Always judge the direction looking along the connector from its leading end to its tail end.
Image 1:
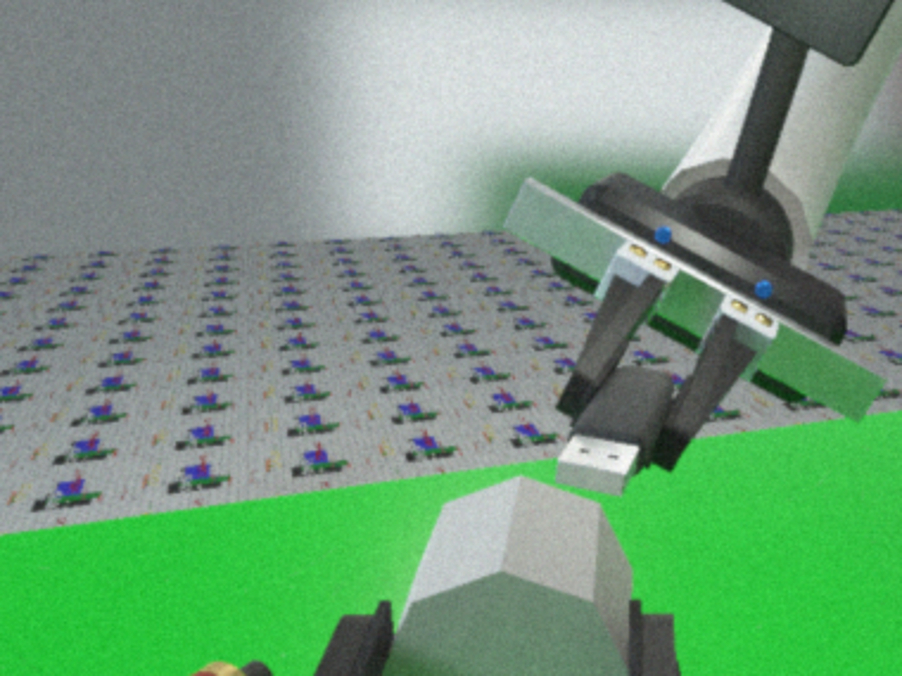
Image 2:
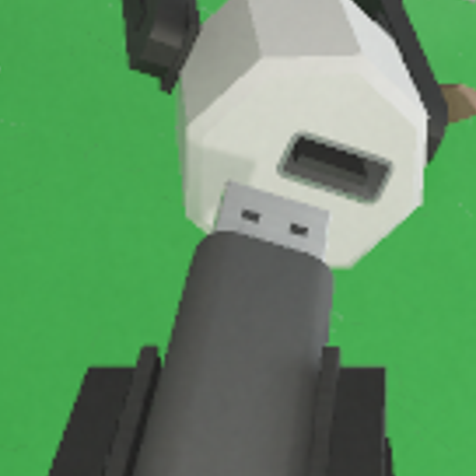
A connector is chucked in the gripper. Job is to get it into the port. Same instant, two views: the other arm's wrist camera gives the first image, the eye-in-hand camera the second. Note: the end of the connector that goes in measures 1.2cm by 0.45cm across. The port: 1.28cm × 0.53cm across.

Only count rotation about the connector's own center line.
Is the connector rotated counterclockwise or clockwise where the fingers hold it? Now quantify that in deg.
counterclockwise, 19 degrees

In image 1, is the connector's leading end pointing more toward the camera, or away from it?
toward

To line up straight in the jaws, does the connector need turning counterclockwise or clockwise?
clockwise
